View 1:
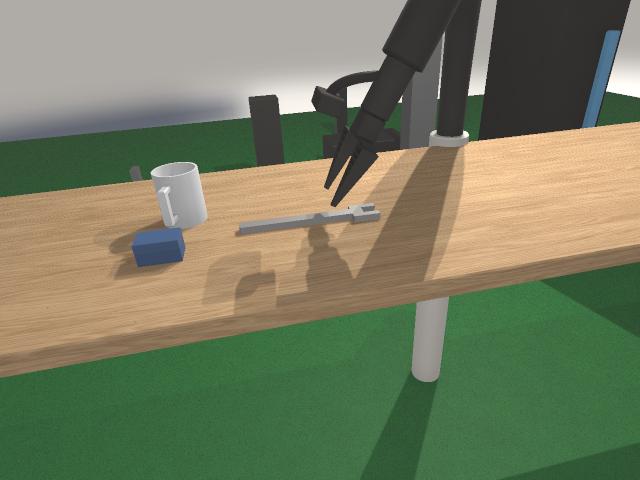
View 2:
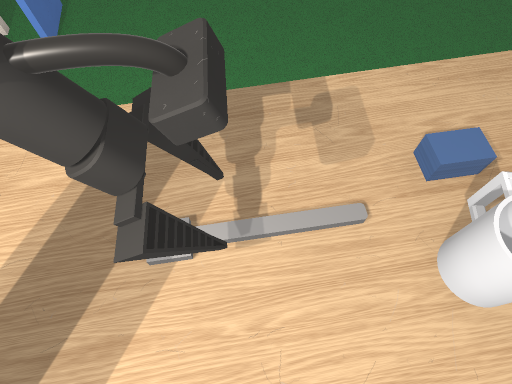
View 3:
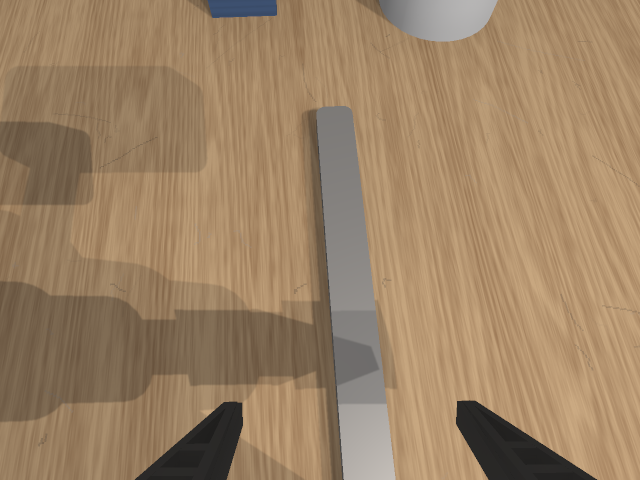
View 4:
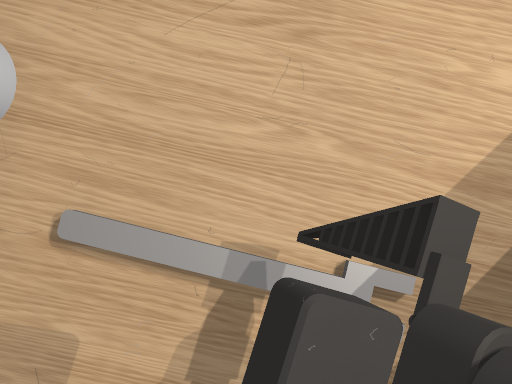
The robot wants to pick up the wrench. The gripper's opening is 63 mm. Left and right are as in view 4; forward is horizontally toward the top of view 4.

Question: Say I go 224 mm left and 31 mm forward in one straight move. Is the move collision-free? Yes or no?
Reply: Yes
